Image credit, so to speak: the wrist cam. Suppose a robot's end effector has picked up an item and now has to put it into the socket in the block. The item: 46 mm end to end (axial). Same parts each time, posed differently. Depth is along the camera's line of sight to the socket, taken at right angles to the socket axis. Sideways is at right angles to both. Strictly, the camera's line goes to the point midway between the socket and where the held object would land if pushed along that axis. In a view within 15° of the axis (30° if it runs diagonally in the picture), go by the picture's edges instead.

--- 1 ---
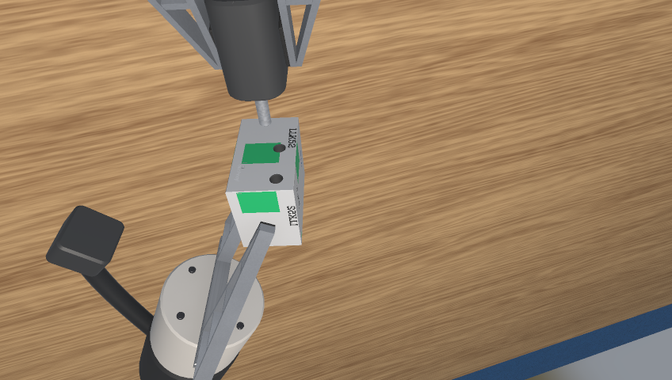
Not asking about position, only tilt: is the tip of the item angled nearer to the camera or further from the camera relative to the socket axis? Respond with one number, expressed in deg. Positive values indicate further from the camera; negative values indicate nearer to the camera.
0
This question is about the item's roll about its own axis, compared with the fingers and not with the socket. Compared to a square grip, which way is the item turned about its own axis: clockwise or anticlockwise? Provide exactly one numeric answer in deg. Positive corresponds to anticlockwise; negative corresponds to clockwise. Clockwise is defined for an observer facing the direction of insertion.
0
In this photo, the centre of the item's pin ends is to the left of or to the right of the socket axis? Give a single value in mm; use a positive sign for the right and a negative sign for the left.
0.0
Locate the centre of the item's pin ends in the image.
[268, 107]
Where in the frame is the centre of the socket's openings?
[277, 162]

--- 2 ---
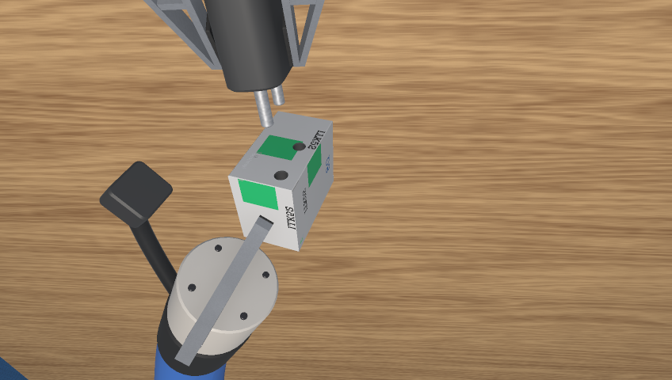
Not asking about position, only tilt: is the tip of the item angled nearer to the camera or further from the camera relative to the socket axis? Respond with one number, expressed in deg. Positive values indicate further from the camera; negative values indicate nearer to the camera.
-11
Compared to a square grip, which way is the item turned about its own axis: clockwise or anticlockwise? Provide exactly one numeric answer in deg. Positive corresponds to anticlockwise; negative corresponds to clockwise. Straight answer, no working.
-7
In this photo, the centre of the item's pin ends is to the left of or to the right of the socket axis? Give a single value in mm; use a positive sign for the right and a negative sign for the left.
-4.1
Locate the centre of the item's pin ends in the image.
[274, 114]
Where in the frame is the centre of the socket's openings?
[290, 160]

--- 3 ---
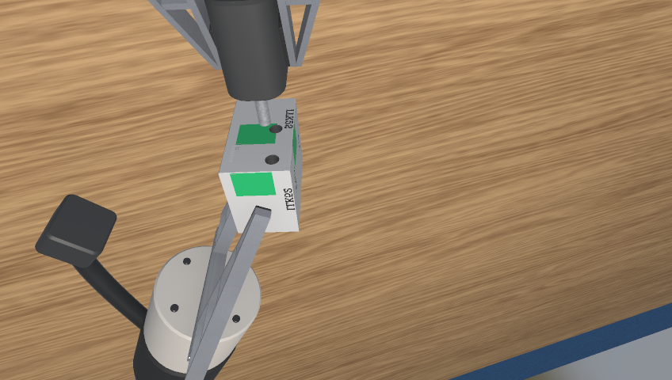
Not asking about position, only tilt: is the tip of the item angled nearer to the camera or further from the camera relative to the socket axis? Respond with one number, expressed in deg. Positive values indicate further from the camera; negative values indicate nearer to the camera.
0
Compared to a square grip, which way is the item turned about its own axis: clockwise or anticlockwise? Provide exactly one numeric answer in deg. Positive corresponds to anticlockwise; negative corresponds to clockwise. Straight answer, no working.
0
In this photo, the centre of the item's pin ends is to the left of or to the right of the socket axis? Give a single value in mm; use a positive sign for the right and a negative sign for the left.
0.0
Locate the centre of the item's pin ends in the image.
[267, 107]
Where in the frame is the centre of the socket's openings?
[274, 143]

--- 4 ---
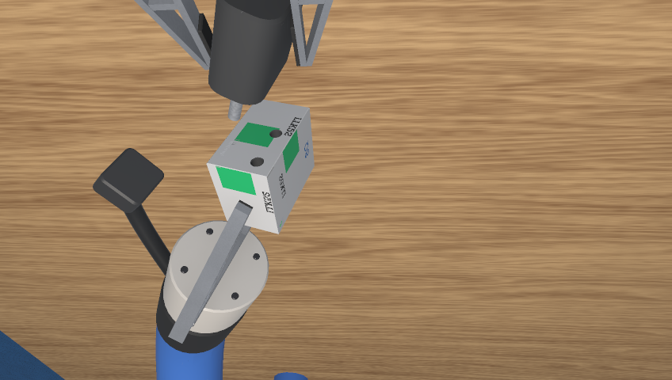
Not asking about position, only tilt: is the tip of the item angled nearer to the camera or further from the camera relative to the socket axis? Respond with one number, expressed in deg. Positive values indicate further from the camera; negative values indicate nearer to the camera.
11
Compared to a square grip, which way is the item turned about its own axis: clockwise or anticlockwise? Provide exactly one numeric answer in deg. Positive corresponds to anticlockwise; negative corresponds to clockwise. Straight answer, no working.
-16
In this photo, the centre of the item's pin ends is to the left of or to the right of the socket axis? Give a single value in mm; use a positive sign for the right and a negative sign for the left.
-5.2
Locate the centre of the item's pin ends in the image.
[243, 102]
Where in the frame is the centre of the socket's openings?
[266, 147]

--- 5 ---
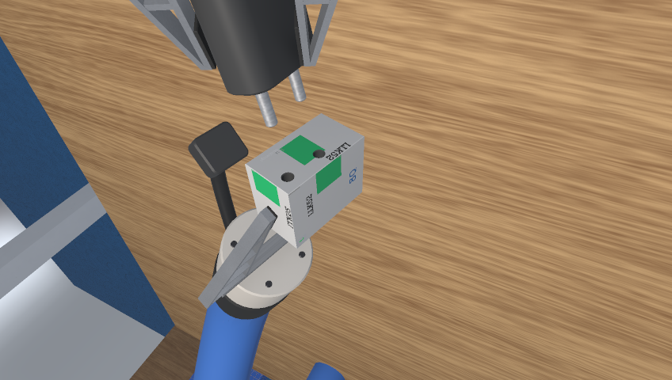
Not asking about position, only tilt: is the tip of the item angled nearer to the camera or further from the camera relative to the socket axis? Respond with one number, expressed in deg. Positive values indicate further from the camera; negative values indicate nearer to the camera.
-12
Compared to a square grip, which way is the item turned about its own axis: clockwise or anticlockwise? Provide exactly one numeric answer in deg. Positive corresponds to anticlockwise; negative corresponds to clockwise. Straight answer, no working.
-31
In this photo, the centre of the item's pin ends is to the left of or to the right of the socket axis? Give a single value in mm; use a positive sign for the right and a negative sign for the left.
-3.8
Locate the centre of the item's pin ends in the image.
[287, 111]
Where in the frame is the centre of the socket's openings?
[303, 165]

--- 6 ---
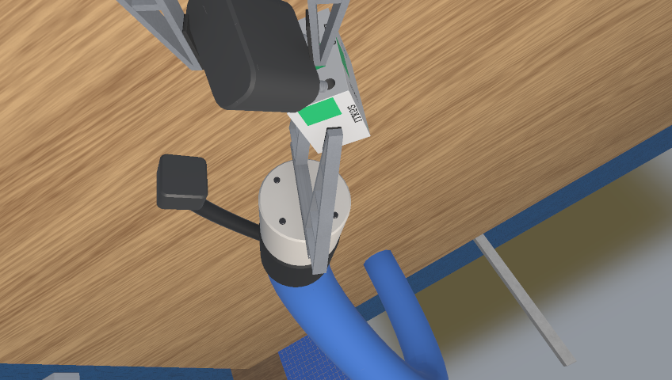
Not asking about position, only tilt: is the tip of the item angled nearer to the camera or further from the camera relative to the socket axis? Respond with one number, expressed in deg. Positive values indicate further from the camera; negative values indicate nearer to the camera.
18
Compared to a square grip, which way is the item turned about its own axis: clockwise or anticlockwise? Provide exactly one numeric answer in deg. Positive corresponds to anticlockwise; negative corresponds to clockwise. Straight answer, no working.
22
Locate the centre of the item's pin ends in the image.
[315, 63]
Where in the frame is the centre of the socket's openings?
[324, 66]

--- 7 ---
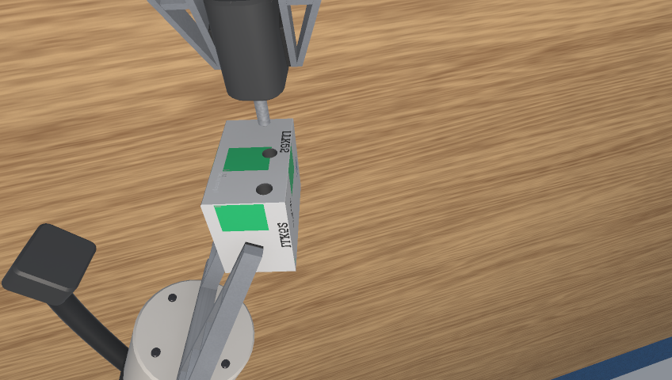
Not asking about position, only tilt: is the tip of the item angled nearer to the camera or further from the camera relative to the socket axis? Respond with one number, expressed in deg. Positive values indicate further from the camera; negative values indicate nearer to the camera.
3
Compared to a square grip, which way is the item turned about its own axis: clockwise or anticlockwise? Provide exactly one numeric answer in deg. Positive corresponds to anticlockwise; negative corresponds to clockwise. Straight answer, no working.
-3
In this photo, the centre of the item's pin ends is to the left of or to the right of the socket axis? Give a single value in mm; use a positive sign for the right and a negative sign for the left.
4.2
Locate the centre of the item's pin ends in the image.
[268, 107]
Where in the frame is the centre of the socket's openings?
[267, 170]

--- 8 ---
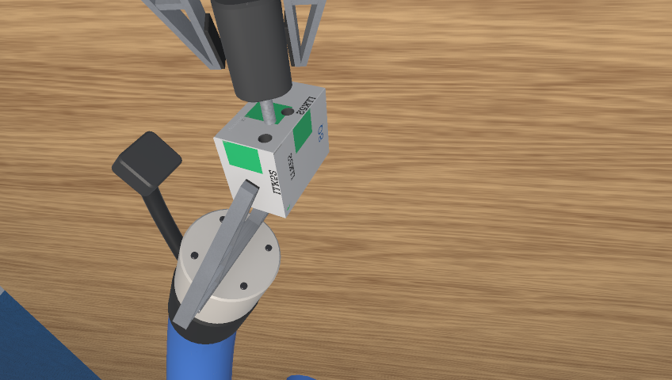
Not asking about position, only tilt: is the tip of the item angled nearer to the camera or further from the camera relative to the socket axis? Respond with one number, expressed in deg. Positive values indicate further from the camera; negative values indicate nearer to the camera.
3
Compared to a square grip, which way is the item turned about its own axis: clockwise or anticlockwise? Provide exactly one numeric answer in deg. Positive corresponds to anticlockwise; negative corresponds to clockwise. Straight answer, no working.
16
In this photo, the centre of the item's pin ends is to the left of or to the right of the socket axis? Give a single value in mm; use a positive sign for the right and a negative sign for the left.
-3.2
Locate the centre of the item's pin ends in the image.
[265, 106]
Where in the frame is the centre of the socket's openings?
[276, 124]
